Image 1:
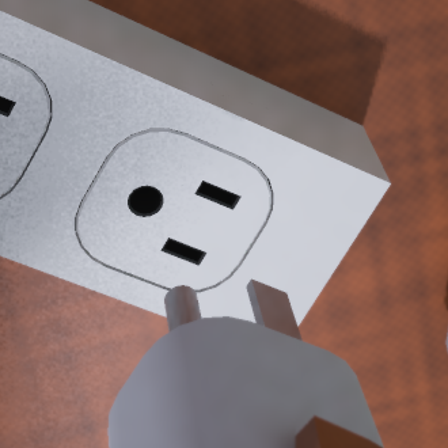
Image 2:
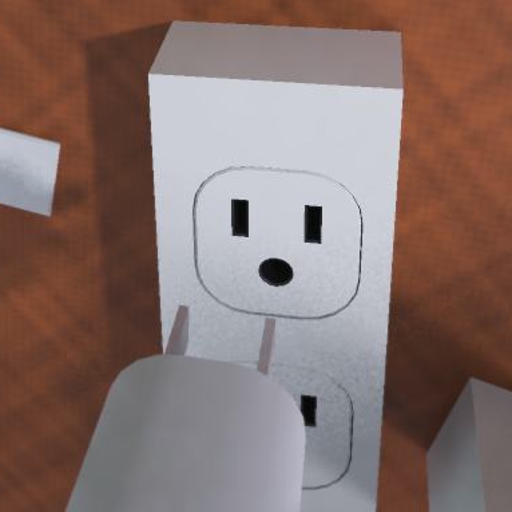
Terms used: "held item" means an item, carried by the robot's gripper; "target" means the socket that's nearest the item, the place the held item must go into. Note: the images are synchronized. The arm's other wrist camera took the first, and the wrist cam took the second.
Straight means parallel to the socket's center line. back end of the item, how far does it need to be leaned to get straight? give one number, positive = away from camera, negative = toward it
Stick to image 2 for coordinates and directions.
+3°
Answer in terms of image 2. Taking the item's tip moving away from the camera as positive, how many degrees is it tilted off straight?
3°
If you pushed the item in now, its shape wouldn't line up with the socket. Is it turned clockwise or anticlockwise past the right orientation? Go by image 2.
It's turned clockwise past it.
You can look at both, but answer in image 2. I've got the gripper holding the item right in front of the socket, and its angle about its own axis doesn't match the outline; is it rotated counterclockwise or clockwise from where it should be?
It's rotated 2° clockwise from where it should be.
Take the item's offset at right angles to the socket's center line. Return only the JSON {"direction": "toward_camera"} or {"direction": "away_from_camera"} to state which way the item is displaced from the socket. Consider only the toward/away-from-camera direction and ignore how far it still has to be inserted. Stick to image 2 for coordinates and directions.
{"direction": "toward_camera"}
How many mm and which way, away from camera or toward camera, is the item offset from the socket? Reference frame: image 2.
1.4 mm toward the camera.
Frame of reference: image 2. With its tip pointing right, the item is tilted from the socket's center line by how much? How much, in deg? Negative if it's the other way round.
1
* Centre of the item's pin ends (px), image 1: (214, 309)
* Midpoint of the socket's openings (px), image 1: (175, 213)
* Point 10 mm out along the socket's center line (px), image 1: (178, 247)
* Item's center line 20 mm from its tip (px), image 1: (238, 416)
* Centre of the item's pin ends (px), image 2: (225, 356)
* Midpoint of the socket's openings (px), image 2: (276, 245)
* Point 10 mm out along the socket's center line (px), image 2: (270, 283)
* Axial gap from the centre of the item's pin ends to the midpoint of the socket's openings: 29.7 mm
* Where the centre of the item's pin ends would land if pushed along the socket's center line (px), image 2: (250, 233)
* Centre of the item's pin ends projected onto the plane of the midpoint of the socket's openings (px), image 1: (198, 197)
